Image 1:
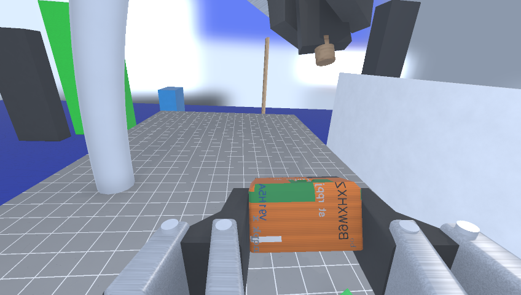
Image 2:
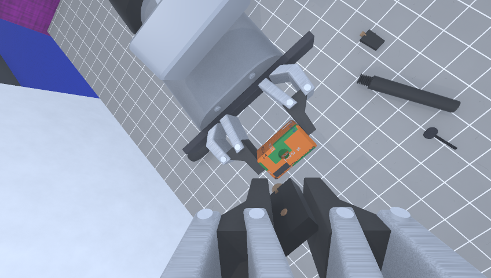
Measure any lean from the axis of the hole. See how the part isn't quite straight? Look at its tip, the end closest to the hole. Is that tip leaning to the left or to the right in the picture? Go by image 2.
Left
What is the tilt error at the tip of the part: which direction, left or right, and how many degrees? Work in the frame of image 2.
Left, 4°
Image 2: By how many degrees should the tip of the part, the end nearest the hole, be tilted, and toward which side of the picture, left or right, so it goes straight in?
4° to the right
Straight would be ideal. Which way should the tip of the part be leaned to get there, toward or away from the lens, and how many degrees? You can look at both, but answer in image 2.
Toward the lens, 3°
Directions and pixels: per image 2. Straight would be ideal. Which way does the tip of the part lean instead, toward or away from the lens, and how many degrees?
Away from the lens, 3°
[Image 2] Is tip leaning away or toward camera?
away
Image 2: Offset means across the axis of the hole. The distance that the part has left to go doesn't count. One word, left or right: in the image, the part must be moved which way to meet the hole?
right
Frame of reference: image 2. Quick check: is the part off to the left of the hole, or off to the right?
It's off to the left.
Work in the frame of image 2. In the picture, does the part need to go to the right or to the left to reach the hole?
It needs to go to the right.
